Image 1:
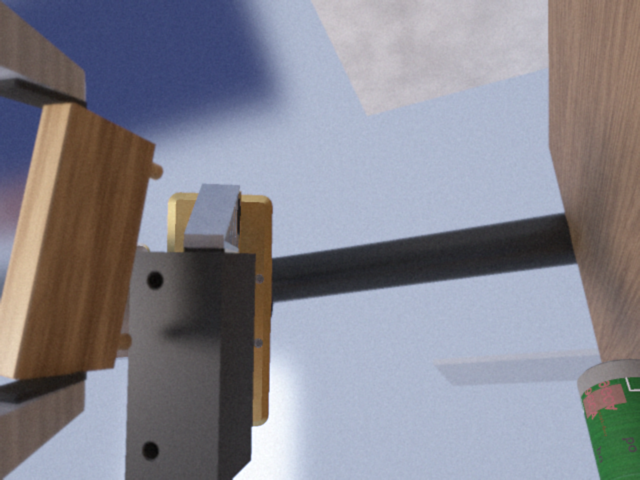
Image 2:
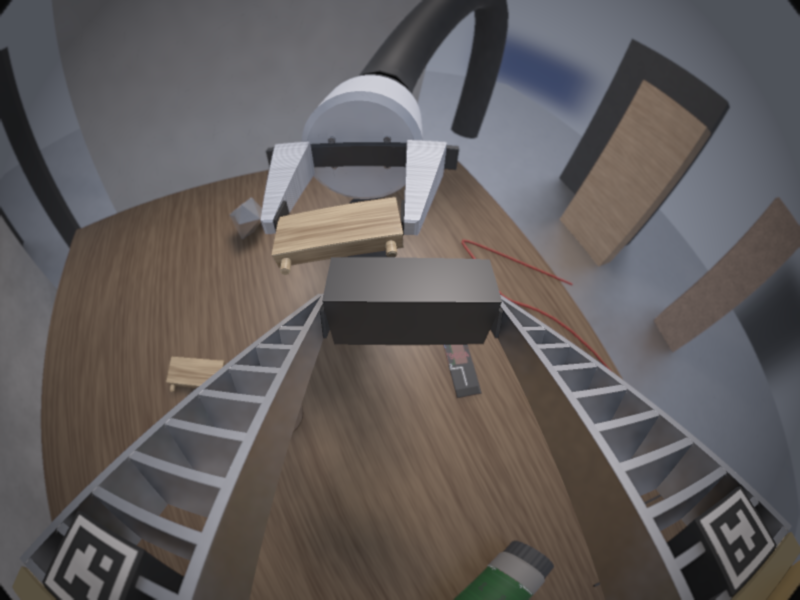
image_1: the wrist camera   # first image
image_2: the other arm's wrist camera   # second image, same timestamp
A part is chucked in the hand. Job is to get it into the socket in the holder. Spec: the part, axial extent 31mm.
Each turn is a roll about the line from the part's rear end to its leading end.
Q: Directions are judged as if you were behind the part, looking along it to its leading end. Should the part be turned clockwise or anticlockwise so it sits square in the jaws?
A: Anticlockwise
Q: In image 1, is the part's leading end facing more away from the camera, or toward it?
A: Away
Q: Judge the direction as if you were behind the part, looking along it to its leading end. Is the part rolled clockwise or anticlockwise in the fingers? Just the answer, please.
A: Clockwise
